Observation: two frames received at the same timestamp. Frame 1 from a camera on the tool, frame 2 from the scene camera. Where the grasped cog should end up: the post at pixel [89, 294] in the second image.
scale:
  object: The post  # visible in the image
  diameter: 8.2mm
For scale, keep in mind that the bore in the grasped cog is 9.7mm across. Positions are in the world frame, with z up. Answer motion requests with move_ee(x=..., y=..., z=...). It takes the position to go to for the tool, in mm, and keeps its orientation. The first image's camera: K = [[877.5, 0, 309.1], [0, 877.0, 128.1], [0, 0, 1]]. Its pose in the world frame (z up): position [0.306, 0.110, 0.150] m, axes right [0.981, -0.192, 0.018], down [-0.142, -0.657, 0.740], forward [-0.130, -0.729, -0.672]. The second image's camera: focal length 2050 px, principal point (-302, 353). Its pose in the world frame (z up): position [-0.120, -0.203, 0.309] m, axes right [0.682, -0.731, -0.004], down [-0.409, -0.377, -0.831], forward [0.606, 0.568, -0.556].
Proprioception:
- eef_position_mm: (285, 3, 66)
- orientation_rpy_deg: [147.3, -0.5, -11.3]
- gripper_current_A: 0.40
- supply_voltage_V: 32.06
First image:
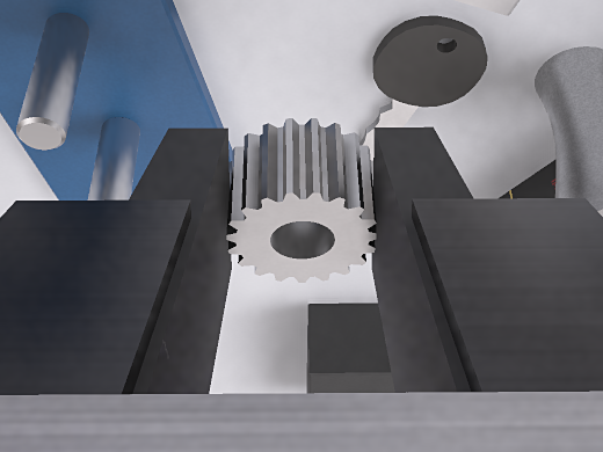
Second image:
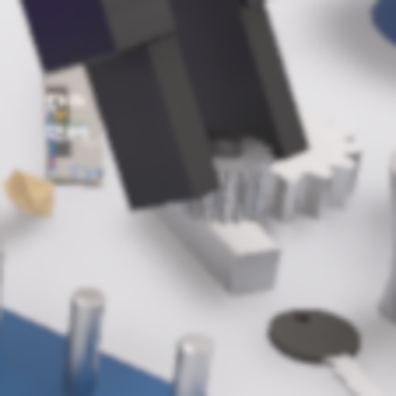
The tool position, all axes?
(285, 3, 66)
